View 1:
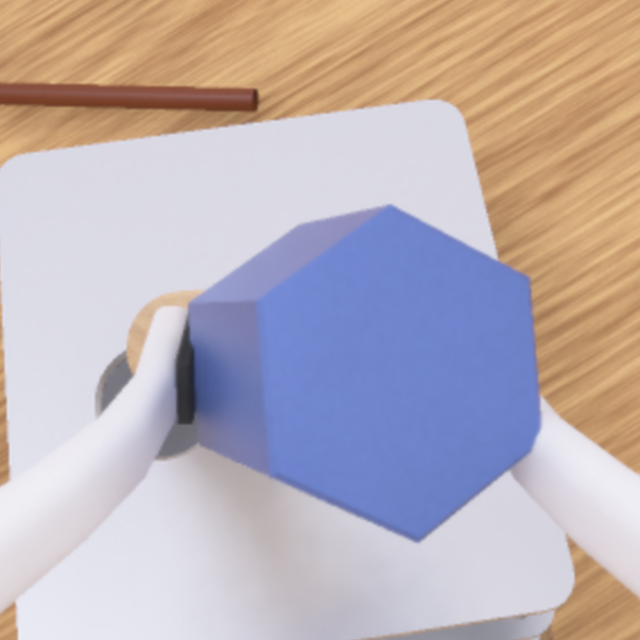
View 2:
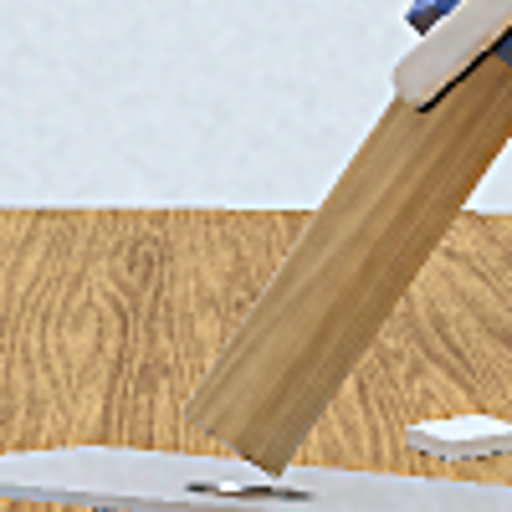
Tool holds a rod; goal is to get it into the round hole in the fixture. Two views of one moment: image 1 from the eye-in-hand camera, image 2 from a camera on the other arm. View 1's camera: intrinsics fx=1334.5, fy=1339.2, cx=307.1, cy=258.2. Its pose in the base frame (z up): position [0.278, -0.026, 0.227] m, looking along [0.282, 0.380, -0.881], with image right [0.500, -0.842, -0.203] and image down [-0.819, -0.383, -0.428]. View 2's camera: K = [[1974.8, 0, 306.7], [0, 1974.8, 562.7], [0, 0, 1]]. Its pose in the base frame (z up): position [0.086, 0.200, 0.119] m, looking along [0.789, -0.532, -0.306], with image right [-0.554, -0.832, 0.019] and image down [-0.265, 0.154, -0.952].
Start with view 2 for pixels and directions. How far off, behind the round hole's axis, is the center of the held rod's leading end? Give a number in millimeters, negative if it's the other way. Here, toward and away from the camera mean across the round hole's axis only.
6.0
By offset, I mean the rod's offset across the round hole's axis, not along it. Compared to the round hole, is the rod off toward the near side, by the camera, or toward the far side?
Toward the far side, 6.0 mm.
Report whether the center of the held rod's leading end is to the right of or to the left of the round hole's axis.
Left
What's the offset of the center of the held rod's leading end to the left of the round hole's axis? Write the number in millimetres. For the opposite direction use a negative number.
3.6
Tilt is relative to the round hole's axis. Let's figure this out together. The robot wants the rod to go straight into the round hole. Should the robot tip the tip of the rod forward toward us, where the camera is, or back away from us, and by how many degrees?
Back away from us, 6 degrees.
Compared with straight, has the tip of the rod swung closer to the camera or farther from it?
closer
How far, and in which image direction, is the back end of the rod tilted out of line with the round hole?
30° to the right
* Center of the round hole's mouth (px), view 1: (159,398)
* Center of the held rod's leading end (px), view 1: (182,347)
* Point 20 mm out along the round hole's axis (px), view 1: (143,344)
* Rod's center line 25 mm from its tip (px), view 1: (221,351)
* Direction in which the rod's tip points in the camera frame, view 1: [-0.29, 0.04, 0.95]
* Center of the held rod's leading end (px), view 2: (229,445)
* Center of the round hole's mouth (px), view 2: (252,492)
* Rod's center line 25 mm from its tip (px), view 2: (329,297)
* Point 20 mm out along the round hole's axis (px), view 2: (262,346)
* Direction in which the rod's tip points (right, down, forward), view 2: [-0.56, 0.83, 0.00]
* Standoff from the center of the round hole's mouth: 5.7 mm
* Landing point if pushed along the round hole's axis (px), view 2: (226,486)
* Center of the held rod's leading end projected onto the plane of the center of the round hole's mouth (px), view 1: (185,362)
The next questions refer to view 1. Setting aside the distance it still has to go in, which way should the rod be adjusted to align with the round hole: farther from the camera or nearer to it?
Nearer
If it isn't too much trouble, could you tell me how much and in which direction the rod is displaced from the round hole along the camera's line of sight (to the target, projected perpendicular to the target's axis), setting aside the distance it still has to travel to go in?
4.6 mm away from the camera
